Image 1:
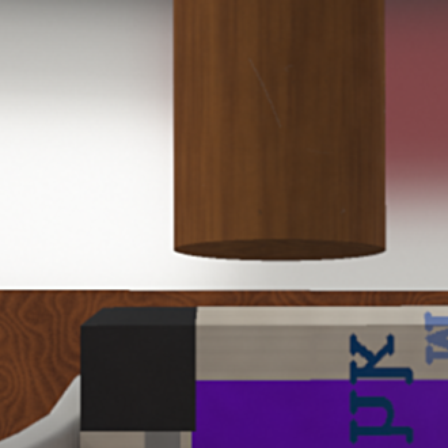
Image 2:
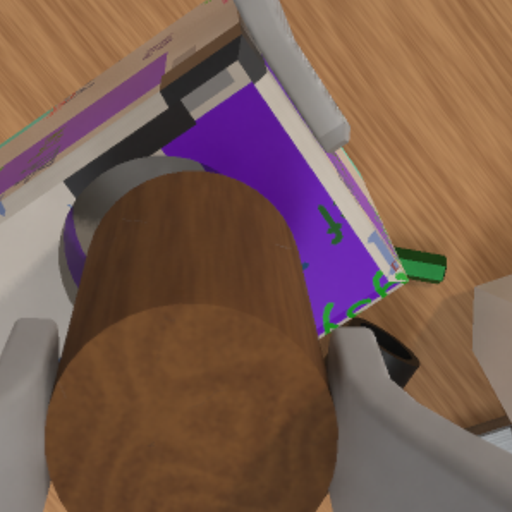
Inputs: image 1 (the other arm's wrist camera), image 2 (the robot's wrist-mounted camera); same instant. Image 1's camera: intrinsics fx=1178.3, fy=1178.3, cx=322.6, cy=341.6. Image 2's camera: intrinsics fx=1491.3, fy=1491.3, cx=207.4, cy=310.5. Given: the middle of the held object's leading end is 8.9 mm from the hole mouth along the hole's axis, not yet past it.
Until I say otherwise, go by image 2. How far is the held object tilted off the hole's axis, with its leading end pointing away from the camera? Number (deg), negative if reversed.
0
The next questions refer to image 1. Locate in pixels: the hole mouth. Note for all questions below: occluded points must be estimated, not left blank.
(305, 313)
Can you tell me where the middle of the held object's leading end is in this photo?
(279, 251)
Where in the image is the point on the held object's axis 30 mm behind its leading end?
(279, 36)
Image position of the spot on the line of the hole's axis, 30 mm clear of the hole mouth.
(305, 95)
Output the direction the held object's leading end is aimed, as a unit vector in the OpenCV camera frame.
[0.00, 1.00, -0.03]
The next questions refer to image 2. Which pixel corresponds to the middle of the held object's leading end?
(193, 276)
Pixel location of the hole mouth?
(162, 258)
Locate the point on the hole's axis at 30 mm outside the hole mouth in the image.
(157, 326)
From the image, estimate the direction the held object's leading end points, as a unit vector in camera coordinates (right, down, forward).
[-0.01, -0.31, 0.95]
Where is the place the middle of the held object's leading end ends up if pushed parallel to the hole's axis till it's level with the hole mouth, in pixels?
(193, 258)
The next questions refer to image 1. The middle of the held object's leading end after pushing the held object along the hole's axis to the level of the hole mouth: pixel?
(279, 314)
